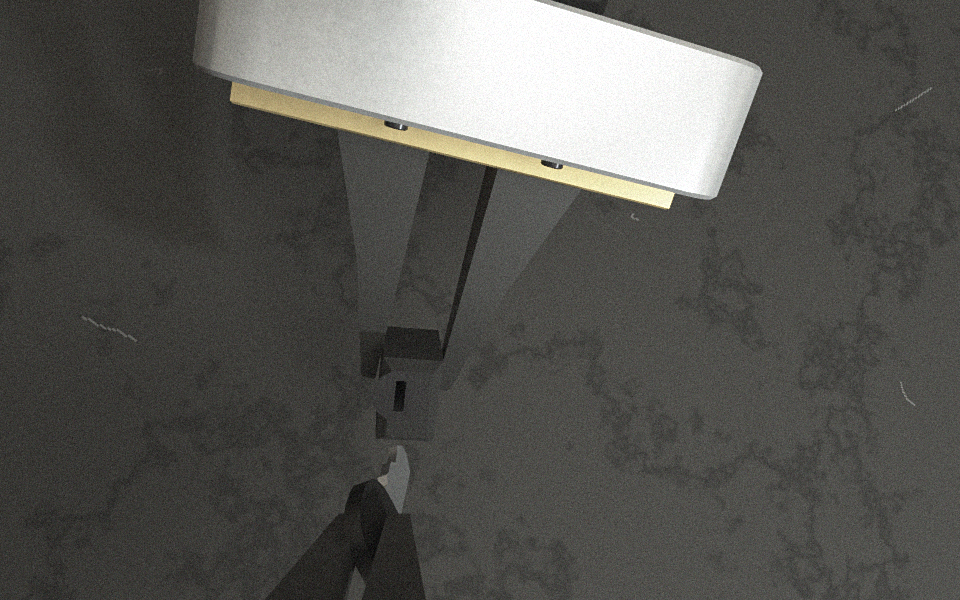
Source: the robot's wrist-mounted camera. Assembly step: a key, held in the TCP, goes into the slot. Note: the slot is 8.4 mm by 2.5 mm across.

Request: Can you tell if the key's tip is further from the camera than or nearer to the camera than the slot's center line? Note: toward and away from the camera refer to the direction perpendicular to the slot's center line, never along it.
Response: further
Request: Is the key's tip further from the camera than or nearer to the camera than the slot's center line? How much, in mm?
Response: 1.3 mm further
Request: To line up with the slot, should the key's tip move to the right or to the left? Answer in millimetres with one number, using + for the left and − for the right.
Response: -0.3
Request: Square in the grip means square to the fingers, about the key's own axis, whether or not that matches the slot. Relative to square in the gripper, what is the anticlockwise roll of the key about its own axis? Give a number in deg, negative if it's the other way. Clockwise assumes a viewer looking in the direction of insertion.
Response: 22
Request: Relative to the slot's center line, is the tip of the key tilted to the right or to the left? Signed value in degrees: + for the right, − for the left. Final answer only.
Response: 8
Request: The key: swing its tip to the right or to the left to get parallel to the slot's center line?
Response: left
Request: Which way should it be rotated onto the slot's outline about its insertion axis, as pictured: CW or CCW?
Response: CW
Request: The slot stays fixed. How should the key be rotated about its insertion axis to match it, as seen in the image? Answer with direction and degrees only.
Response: clockwise 30 degrees
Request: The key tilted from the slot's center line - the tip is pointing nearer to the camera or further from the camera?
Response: further
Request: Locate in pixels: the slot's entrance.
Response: [399, 396]
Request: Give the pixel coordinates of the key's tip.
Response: [400, 451]
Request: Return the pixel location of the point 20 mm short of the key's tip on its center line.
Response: [386, 506]
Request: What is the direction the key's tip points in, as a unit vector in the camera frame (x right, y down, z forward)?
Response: [0.02, -0.30, 0.95]
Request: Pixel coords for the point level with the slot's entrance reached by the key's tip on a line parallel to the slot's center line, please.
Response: [398, 401]
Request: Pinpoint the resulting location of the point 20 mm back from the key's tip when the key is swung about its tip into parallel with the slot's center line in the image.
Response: [402, 511]
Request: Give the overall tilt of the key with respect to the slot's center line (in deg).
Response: 9
